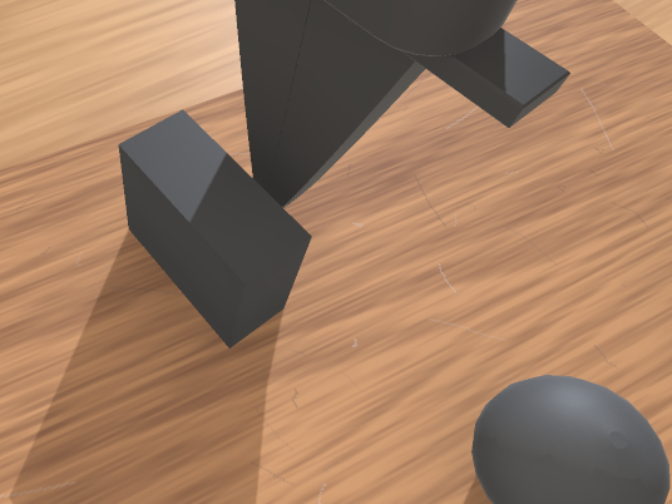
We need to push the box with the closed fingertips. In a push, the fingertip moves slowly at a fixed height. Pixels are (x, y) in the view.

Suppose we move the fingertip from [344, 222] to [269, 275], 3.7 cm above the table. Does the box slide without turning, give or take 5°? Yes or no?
No
